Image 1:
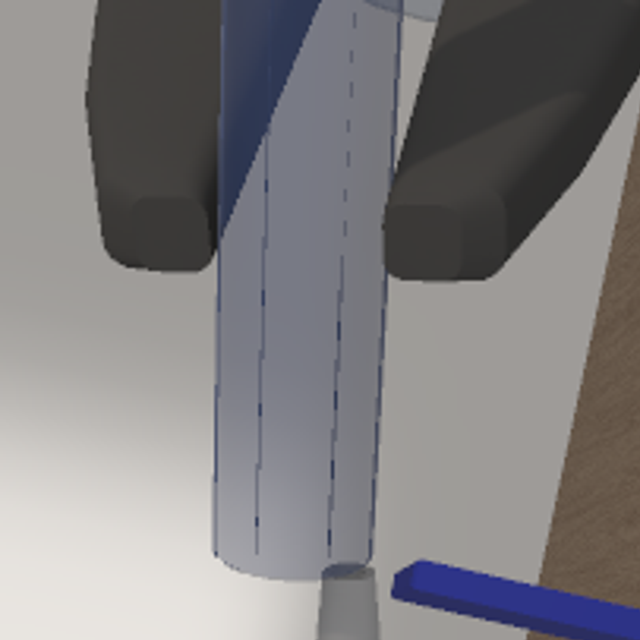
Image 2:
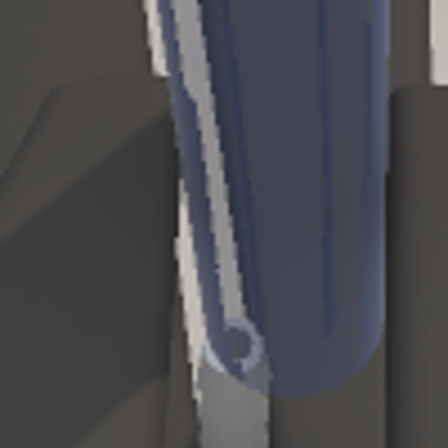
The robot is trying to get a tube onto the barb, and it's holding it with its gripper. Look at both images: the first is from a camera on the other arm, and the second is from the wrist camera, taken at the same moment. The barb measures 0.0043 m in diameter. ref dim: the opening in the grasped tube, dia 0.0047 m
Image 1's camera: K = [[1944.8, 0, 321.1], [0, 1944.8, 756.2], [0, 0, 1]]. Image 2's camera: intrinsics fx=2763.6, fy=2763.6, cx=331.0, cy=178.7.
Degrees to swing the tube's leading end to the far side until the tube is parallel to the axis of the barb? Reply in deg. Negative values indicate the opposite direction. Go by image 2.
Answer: 0
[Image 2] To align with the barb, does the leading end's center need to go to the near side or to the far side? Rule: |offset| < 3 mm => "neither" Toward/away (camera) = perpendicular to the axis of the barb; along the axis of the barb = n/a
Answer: neither
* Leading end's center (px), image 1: (292, 554)
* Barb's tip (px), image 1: (348, 571)
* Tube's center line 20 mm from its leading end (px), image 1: (304, 234)
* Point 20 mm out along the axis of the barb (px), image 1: (351, 255)
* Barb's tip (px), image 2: (233, 345)
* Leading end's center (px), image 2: (294, 314)
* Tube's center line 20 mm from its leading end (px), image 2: (284, 167)
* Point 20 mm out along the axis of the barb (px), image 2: (231, 205)
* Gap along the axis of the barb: 1.5 mm
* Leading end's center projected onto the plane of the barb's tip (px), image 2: (293, 324)
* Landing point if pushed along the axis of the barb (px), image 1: (292, 576)
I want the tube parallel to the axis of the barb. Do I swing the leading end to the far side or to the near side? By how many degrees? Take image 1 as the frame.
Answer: 1° to the near side
